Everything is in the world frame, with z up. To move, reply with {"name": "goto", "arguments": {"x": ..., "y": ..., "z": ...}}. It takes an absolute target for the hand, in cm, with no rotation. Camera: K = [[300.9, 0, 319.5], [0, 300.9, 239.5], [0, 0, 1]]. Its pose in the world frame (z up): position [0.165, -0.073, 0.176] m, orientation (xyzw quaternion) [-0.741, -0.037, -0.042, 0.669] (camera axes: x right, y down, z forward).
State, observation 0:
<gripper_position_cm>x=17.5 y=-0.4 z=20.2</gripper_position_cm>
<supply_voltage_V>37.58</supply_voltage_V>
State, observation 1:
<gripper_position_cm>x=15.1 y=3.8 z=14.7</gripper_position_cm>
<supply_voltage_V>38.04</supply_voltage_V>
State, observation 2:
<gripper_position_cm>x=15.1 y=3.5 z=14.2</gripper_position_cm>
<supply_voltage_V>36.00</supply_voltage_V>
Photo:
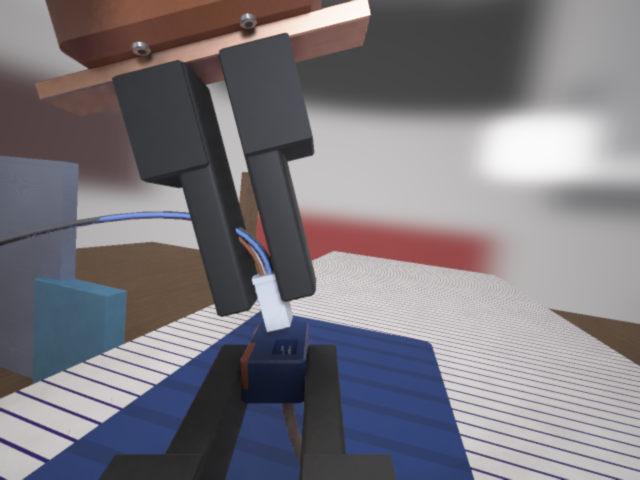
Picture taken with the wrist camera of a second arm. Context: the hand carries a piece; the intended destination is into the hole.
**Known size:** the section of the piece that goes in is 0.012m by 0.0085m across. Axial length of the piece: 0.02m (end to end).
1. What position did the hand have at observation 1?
x=15.1 y=3.8 z=14.7
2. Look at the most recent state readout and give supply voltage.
36.00 V
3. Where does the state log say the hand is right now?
x=15.1 y=3.5 z=14.2
